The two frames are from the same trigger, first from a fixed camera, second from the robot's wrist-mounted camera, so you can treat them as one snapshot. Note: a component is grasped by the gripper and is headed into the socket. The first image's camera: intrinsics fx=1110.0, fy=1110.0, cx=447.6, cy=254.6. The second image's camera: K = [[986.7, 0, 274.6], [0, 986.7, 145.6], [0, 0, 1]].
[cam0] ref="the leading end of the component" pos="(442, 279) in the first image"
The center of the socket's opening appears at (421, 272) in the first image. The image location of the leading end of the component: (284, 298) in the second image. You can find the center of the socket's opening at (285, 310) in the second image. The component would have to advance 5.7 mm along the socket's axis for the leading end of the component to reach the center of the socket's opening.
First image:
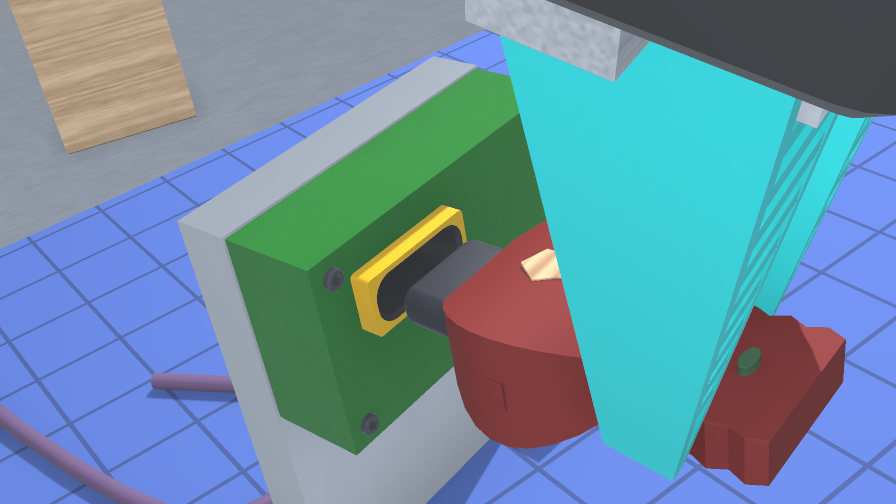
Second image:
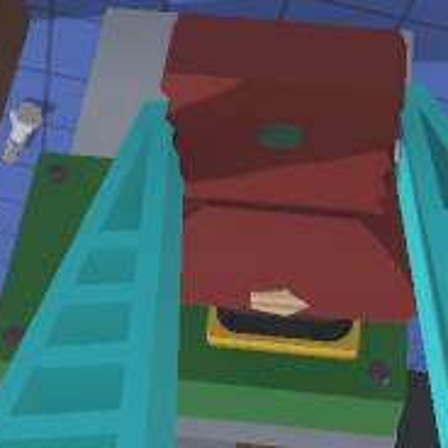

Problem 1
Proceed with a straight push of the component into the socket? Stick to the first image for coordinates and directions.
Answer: Yes. It's lined up and straight, so guide it straight in.
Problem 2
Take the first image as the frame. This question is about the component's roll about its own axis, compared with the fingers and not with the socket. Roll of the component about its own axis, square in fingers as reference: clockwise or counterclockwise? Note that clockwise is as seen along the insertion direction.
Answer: clockwise
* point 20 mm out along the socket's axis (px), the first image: (493, 297)
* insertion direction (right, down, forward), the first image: [-0.77, -0.26, 0.59]
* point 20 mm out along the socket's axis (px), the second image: (285, 269)
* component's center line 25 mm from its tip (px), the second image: (285, 244)
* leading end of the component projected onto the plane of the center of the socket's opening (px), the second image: (284, 309)
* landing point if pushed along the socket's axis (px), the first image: (422, 272)
